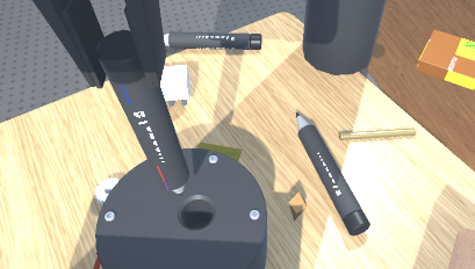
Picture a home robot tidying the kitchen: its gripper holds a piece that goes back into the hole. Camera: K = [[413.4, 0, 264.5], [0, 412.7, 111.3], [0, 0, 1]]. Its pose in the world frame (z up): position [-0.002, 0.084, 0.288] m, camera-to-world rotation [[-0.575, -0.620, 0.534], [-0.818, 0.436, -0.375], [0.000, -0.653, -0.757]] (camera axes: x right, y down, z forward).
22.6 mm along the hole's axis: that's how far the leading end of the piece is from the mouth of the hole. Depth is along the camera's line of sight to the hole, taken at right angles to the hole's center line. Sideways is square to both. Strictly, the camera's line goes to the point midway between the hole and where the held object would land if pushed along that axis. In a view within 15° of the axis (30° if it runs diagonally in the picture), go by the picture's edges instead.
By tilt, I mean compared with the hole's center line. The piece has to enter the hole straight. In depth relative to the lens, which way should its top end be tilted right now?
Away from the lens
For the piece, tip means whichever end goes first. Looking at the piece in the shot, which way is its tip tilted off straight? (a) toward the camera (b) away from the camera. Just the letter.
b
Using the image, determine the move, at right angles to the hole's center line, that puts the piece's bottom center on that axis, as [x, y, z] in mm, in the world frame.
[-3.5, -5.1, 0.0]
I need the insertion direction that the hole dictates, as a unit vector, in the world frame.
[0.00, 0.00, -1.00]
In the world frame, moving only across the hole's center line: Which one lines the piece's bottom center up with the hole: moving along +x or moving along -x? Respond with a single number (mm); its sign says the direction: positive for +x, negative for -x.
-3.5
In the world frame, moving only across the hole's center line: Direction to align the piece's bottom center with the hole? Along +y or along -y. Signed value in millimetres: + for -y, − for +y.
5.1
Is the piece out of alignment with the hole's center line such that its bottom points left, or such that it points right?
right
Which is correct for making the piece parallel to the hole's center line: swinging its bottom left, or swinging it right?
left
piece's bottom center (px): (181, 193)
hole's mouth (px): (196, 212)
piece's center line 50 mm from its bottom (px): (162, 148)
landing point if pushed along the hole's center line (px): (186, 212)
